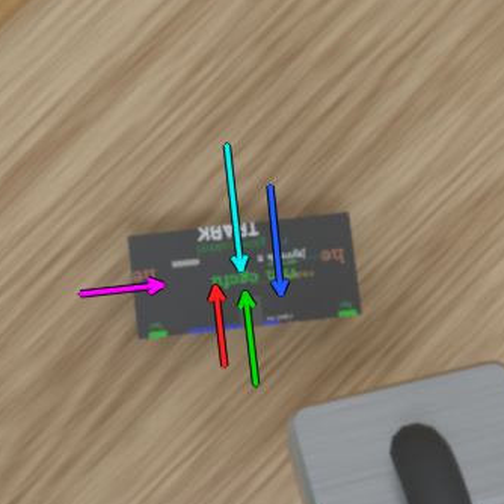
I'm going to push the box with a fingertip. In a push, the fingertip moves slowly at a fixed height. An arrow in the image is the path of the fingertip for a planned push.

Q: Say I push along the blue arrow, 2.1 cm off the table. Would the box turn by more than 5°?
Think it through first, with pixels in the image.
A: The push goes from (270, 186) to (281, 293).
In the image, it goes mostly down.
The center of mass is at (242, 276).
The push's line passes right of the center of mass.
Pushing down, right of the center of mass, turns it clockwise.
Answer: Yes.
